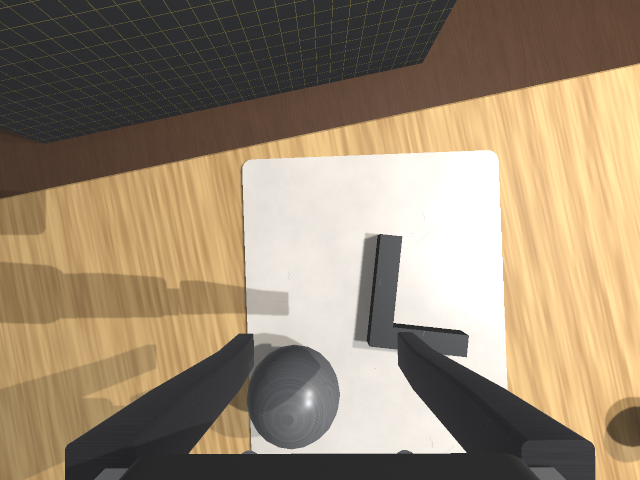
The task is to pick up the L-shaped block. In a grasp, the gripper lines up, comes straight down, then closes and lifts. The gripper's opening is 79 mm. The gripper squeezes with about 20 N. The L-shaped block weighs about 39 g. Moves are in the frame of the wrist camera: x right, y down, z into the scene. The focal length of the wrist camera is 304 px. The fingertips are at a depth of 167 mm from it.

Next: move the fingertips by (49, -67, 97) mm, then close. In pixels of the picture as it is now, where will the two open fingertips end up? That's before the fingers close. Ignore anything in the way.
(334, 232) and (425, 231)

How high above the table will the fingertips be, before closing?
5 mm

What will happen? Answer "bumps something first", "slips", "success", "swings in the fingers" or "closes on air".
success

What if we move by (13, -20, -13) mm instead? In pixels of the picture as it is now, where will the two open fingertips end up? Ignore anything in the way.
(273, 321) and (429, 319)

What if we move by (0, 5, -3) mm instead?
(252, 362) and (398, 361)

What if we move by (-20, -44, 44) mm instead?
(238, 264) and (352, 263)
